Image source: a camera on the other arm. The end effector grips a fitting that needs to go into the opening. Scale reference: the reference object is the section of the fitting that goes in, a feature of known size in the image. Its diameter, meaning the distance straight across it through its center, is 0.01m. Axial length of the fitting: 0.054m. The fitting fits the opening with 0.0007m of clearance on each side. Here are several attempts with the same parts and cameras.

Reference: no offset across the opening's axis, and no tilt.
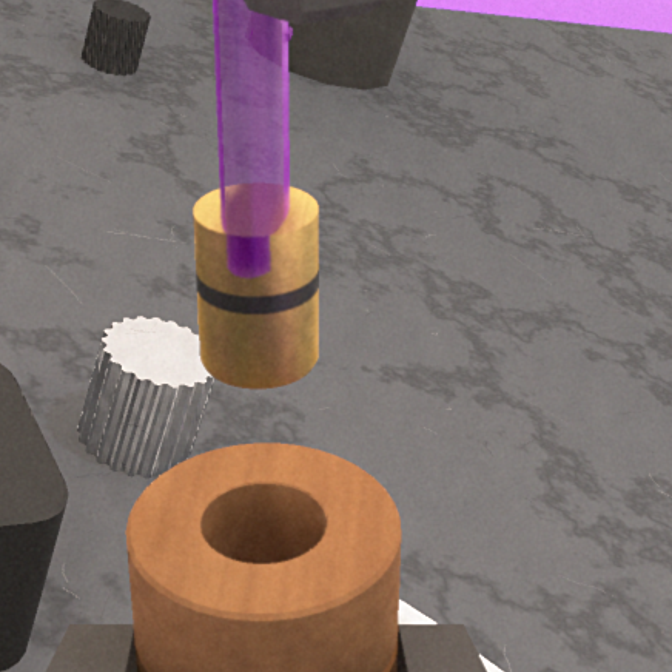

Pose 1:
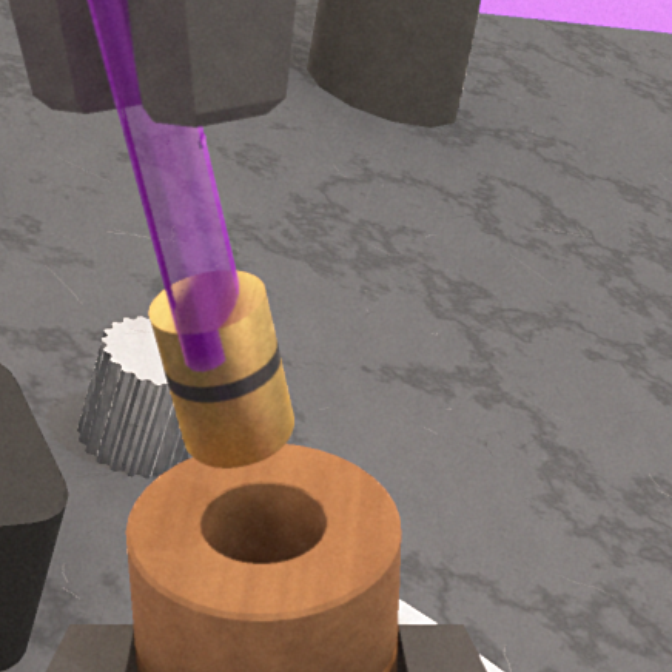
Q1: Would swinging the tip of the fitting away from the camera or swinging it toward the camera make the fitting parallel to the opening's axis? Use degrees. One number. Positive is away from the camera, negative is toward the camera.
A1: -1
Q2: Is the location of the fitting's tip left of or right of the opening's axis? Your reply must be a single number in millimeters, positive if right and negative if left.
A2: -1.8
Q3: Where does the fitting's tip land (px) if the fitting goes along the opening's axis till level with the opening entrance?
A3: [242, 508]
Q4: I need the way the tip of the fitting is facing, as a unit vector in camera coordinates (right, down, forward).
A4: [0.19, 0.87, 0.46]

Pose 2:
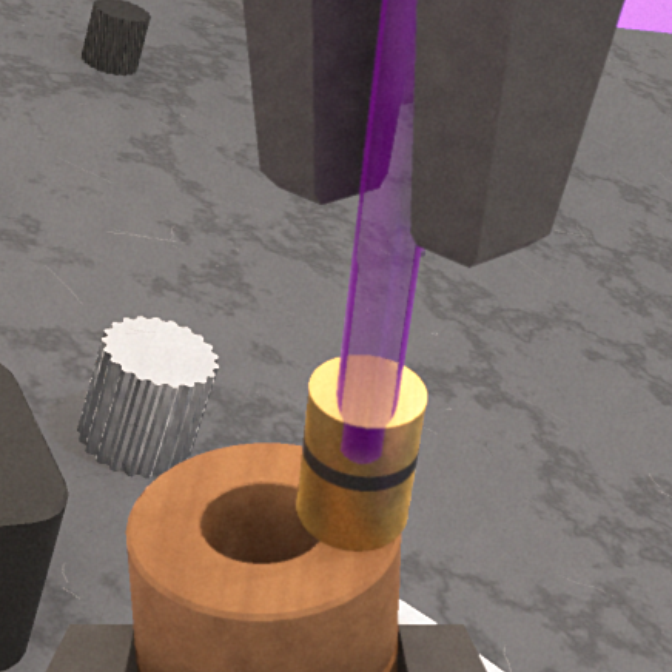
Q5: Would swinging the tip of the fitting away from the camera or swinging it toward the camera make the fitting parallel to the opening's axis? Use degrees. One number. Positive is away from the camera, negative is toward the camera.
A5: -4
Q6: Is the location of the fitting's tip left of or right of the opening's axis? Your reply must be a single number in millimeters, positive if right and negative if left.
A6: +7.9
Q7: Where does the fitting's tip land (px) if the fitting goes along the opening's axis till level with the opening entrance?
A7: [351, 519]
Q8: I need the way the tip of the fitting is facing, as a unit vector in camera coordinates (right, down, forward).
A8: [-0.07, 0.85, 0.52]

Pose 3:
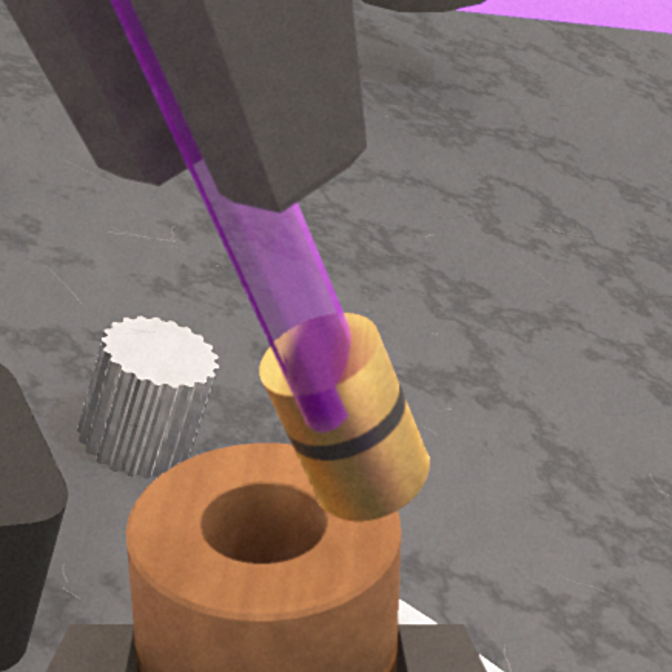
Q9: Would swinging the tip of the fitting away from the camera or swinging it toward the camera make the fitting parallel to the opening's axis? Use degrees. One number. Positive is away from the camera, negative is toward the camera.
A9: -5
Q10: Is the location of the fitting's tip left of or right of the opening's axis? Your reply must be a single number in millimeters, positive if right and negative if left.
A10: +9.6
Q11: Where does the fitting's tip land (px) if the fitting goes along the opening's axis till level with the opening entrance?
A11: [372, 556]
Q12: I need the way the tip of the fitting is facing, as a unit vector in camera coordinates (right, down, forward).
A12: [0.35, 0.80, 0.48]

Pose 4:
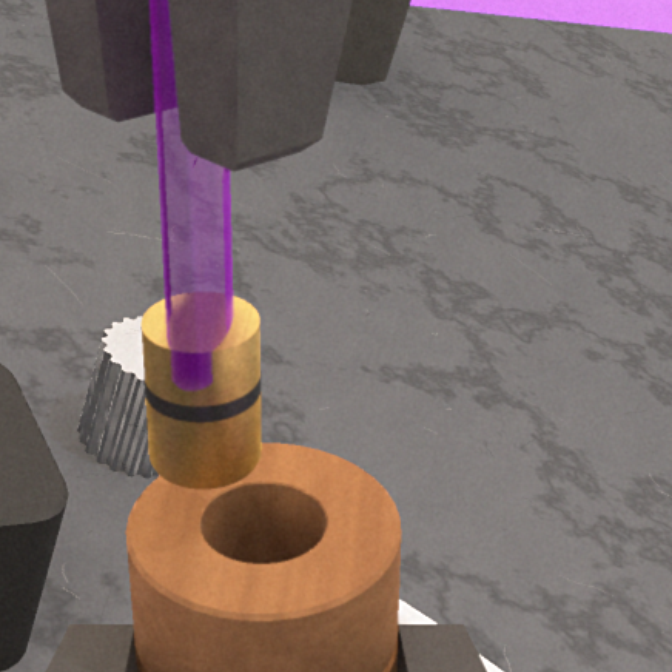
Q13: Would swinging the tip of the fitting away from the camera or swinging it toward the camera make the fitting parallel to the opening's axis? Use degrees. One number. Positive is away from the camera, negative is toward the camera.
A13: -1
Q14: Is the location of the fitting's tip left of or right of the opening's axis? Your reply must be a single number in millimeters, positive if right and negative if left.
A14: -4.9
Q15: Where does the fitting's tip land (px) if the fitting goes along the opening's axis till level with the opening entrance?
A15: [208, 512]
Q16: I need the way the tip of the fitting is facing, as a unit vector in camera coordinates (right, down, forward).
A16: [0.01, 0.89, 0.46]

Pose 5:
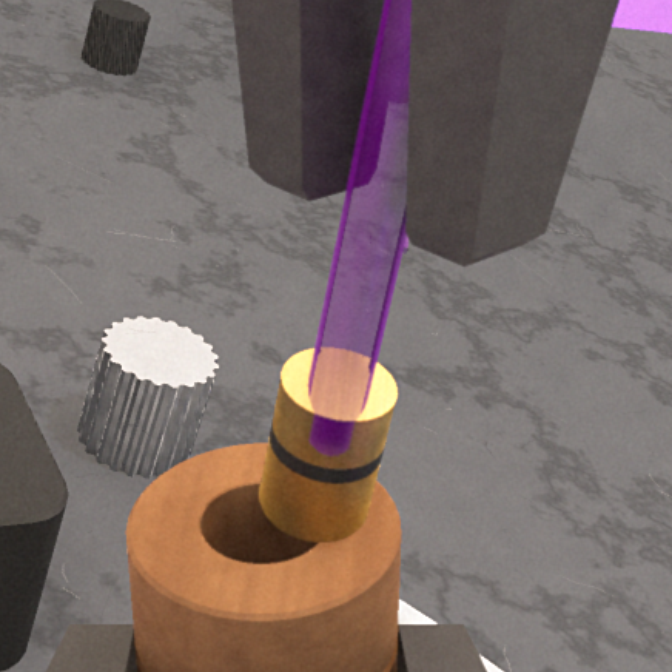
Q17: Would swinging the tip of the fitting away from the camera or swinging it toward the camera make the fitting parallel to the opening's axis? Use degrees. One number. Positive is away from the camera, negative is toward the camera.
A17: -5
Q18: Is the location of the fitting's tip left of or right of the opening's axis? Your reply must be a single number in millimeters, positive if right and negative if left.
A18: +4.5
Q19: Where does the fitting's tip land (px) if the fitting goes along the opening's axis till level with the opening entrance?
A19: [312, 513]
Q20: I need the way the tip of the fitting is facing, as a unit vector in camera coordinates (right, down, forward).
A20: [-0.14, 0.84, 0.52]

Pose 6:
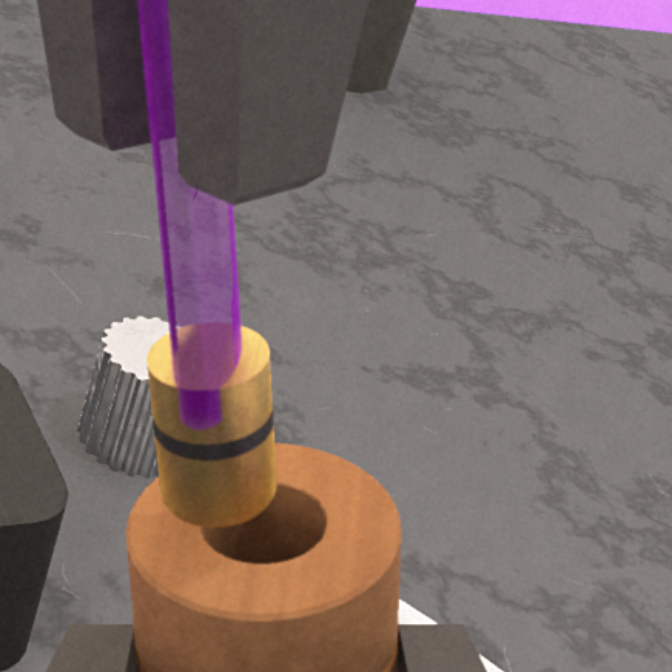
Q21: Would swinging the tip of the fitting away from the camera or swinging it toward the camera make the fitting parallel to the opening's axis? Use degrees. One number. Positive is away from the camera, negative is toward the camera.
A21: -2
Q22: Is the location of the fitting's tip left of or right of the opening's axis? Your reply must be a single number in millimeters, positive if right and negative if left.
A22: -3.8
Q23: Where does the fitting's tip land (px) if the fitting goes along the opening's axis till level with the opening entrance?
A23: [221, 544]
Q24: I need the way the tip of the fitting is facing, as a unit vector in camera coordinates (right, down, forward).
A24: [0.05, 0.88, 0.48]
